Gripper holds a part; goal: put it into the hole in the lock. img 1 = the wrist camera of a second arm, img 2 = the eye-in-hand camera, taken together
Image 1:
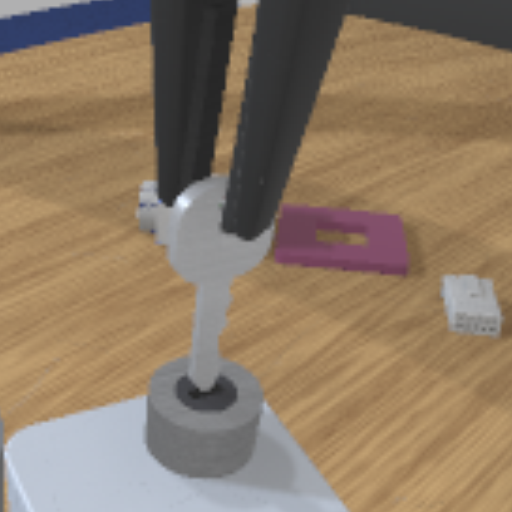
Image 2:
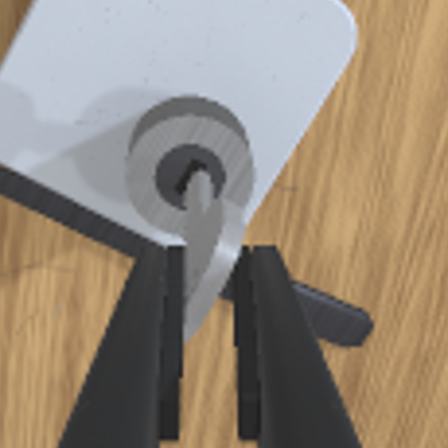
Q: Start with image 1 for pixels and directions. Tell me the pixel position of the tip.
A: [204, 386]
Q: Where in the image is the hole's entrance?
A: [206, 391]
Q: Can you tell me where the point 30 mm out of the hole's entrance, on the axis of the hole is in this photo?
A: [221, 263]
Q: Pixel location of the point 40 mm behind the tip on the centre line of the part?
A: [224, 210]
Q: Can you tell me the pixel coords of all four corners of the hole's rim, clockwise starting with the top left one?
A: [186, 391], [218, 382], [225, 391], [193, 400]
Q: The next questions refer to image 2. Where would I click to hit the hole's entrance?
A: [190, 177]
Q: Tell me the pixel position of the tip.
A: [195, 182]
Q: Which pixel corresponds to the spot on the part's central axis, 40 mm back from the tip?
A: [201, 280]
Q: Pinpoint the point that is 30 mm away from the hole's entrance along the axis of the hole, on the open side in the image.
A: [193, 246]
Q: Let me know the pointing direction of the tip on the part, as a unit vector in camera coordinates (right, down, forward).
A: [-0.03, -0.42, 0.91]
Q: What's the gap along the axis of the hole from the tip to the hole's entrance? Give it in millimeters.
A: 0.1 mm
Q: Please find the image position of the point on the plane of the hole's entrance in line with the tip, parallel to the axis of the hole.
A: [195, 181]
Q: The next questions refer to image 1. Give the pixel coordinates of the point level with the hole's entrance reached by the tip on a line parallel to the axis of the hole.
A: [204, 387]
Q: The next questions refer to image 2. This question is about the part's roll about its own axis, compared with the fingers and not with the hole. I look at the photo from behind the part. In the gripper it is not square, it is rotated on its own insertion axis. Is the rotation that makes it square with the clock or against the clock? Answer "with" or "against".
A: against
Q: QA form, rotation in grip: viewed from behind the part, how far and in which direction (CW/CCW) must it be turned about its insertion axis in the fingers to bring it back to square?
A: 27° CCW
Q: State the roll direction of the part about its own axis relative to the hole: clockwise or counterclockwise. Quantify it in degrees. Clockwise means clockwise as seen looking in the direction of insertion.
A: counterclockwise, 2°
